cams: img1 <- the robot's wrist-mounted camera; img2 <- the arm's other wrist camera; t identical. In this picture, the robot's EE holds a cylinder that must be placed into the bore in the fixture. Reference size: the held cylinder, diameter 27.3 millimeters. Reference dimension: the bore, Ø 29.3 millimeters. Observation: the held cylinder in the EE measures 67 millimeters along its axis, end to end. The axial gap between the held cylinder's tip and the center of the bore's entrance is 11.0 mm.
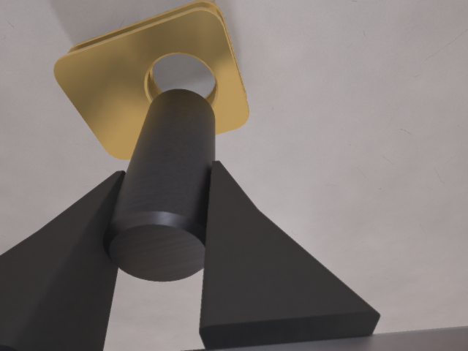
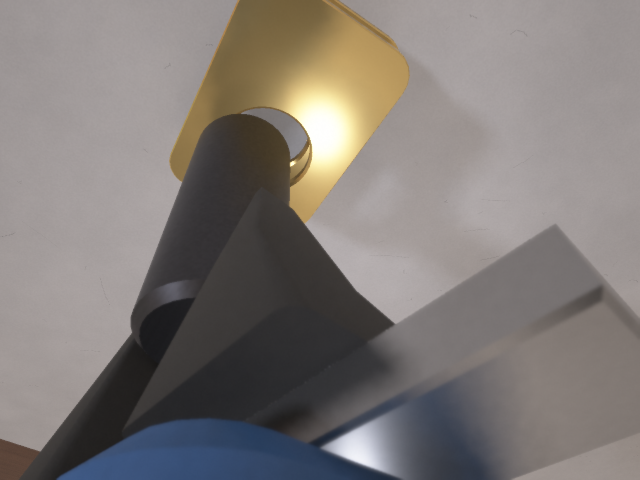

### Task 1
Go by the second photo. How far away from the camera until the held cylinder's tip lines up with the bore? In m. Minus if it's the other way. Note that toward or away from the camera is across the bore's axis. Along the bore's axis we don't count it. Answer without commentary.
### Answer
0.0040
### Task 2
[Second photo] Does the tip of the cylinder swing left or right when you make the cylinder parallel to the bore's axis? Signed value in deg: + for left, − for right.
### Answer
0
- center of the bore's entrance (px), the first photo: [181, 89]
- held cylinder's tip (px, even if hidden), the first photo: [182, 118]
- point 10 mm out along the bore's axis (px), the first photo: [179, 100]
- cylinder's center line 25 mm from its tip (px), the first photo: [176, 153]
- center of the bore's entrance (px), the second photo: [265, 152]
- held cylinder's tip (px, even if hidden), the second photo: [244, 154]
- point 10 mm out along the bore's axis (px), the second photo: [263, 168]
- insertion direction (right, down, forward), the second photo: [-0.05, -0.64, 0.77]
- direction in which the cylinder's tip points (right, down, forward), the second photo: [-0.05, -0.64, 0.77]
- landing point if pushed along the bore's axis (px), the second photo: [247, 137]
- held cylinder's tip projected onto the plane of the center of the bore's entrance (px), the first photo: [184, 105]
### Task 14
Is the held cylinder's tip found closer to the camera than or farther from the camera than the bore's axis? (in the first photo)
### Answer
farther
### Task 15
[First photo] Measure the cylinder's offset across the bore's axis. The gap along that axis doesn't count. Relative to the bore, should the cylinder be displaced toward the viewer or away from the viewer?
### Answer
Toward the viewer
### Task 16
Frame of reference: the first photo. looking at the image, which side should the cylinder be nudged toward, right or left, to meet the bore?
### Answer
left
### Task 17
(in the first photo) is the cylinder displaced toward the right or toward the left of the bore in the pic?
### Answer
toward the right
